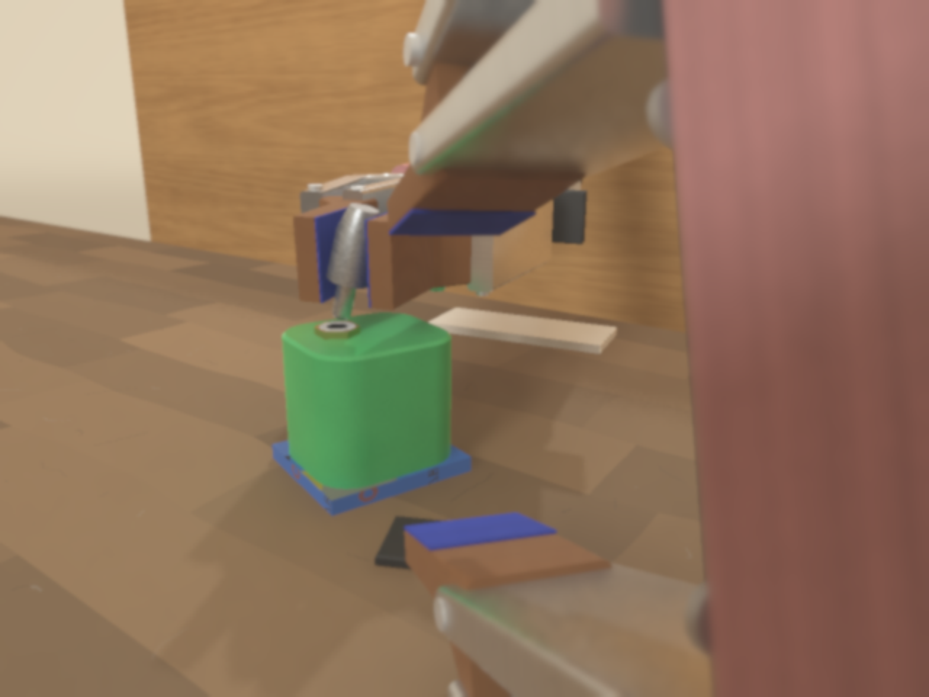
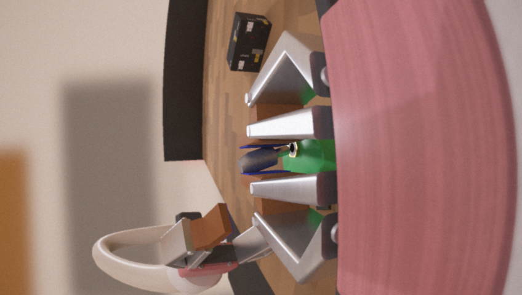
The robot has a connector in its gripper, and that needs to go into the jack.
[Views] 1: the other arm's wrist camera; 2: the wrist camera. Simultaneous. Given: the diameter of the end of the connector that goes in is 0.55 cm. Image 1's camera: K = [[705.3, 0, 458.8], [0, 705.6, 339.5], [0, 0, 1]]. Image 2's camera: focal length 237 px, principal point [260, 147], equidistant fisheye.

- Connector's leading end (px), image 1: [340, 316]
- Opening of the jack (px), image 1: [337, 326]
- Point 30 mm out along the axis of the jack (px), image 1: [332, 219]
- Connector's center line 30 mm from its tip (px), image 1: [363, 213]
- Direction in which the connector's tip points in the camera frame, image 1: [-0.26, 0.90, 0.35]
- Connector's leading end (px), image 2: [288, 149]
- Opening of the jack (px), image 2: [292, 147]
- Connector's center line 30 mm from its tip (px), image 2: [242, 165]
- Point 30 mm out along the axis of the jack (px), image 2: [244, 149]
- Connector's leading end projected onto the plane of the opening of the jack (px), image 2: [292, 149]
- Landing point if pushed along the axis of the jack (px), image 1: [340, 326]

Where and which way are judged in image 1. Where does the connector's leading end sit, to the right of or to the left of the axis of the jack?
Right

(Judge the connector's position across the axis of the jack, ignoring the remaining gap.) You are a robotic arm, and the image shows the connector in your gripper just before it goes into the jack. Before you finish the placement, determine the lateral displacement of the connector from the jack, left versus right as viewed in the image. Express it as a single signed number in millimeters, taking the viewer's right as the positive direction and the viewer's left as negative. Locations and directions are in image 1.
+1.0 mm

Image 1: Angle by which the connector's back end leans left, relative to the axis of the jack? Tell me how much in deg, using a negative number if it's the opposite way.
-13

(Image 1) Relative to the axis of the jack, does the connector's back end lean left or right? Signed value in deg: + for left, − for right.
-13

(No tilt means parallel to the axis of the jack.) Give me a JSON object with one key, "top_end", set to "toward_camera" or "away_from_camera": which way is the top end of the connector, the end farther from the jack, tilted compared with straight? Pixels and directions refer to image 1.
{"top_end": "toward_camera"}

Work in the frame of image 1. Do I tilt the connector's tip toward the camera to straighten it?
Yes.
